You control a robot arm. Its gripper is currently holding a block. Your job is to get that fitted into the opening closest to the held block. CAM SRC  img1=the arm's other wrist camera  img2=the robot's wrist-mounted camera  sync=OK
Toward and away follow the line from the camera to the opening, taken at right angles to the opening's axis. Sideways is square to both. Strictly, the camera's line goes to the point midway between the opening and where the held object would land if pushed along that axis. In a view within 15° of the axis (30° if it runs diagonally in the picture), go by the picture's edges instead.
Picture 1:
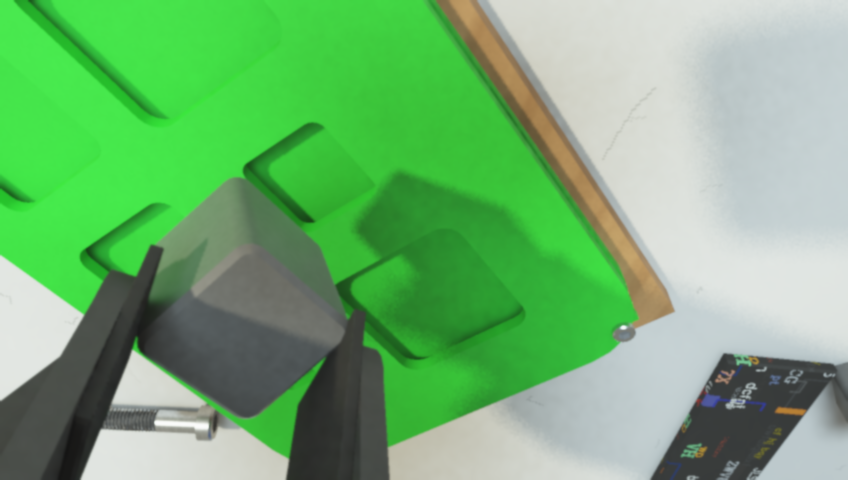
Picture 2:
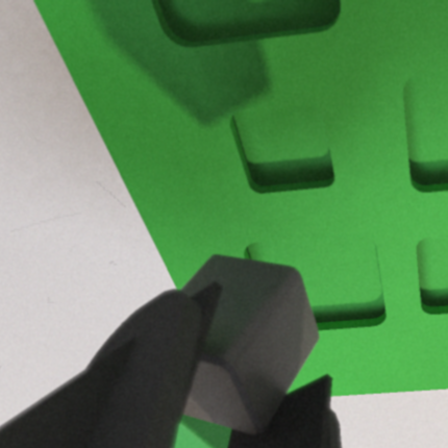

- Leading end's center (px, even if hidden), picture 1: (236, 254)
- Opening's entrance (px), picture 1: (309, 180)
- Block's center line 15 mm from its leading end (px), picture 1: (244, 312)
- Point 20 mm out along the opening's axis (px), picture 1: (292, 251)
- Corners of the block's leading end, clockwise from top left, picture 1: (146, 257), (236, 176), (319, 251), (236, 325)
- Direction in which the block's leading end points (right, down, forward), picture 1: [-0.29, -0.44, 0.85]
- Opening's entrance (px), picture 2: (284, 152)
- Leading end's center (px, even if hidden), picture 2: (268, 296)
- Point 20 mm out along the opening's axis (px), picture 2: (269, 210)
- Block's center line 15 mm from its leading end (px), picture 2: (220, 361)
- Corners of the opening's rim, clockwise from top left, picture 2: (226, 114), (321, 103), (336, 186), (251, 194)
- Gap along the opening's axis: 31.3 mm
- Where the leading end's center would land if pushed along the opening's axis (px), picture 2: (289, 194)
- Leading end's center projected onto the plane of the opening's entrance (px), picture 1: (276, 137)
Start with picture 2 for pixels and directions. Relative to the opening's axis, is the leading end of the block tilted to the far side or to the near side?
Near side
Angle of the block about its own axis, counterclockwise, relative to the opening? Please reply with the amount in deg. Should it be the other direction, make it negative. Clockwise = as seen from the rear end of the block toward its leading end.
1
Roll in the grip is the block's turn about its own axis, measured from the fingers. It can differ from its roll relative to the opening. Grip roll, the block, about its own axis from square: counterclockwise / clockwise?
Clockwise
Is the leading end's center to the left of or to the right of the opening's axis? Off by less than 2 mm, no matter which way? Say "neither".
Right
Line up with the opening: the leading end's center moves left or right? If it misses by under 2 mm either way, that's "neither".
Left
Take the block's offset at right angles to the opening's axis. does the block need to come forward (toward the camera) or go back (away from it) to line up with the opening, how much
forward, 9.6 mm
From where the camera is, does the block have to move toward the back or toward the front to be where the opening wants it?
front
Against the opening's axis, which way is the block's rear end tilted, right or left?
Left
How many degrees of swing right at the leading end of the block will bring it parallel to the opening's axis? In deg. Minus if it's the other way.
-20
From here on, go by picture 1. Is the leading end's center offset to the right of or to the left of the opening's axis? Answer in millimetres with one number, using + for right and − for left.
-7.6
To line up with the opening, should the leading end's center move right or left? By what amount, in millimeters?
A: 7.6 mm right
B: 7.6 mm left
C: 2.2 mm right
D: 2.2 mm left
A
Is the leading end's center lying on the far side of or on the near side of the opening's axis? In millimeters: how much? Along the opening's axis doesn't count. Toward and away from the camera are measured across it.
6.6 mm to the near side
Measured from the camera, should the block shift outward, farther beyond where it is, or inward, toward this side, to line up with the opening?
Outward
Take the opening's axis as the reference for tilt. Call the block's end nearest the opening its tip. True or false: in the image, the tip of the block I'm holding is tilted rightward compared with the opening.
False
